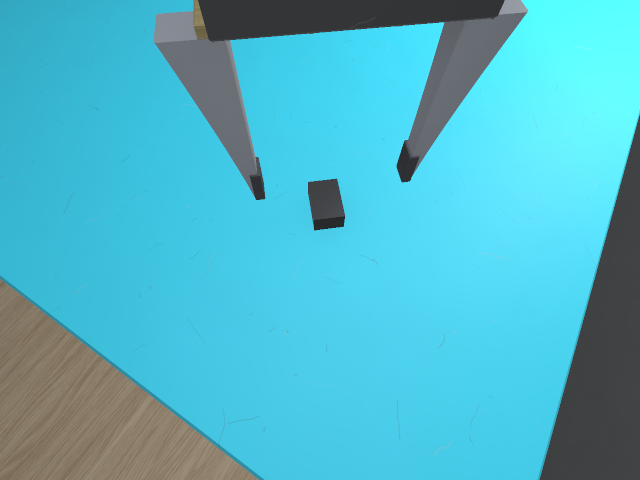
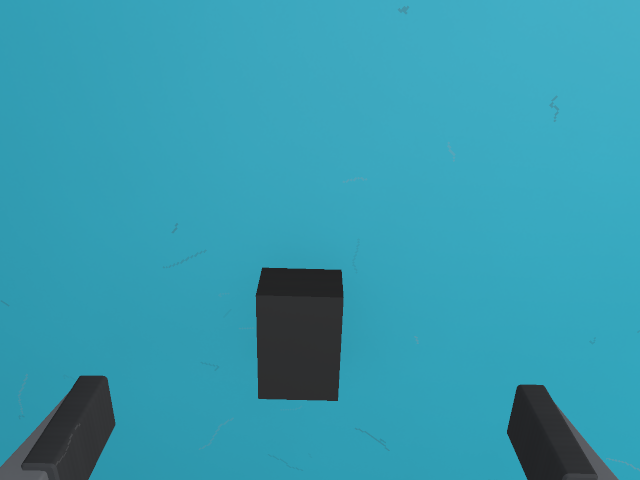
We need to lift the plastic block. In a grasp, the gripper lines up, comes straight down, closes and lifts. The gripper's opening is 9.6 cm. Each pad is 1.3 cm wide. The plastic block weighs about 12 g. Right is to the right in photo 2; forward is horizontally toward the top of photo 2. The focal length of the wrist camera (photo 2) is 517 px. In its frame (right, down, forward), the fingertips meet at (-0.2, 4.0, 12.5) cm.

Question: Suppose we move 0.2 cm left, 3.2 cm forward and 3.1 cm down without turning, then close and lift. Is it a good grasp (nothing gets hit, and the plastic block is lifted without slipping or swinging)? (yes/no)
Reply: no

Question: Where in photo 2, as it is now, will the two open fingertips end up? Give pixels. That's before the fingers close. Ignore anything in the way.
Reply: (129, 229) and (484, 237)

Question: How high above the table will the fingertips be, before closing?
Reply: 0.6 cm
